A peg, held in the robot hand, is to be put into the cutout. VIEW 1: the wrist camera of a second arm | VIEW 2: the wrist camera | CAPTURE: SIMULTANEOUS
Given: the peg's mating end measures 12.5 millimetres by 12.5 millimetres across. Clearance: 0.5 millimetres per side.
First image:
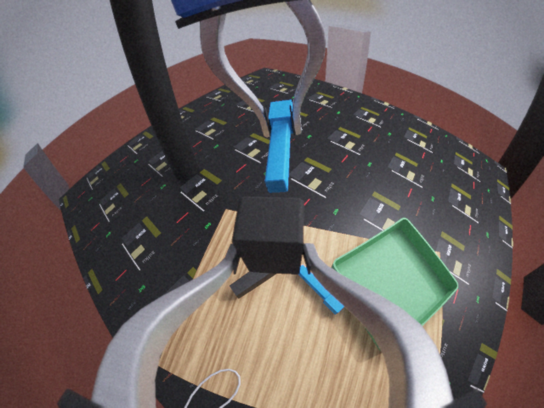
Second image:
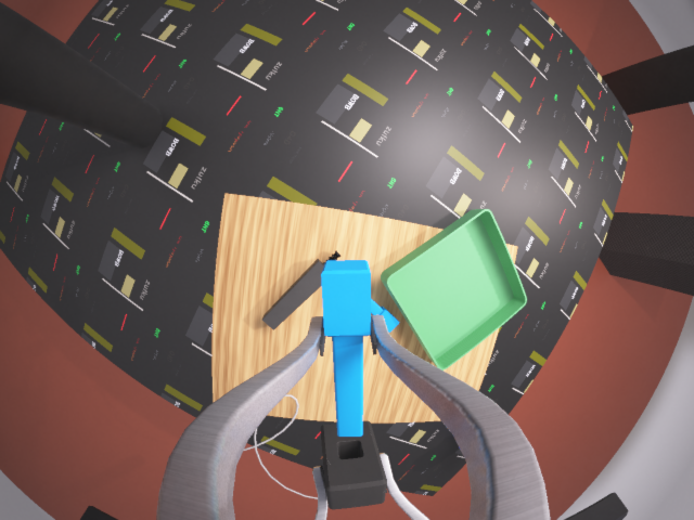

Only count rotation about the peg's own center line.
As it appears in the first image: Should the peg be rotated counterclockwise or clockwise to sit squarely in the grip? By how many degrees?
clockwise, 1.1°
